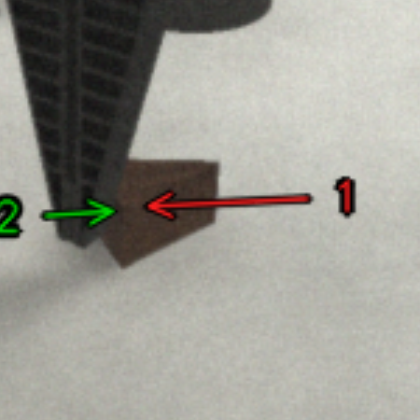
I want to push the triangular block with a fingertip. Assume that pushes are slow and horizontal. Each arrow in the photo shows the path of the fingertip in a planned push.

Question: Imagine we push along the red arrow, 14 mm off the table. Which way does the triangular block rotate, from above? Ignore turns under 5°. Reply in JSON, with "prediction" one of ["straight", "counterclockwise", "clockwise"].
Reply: {"prediction": "counterclockwise"}
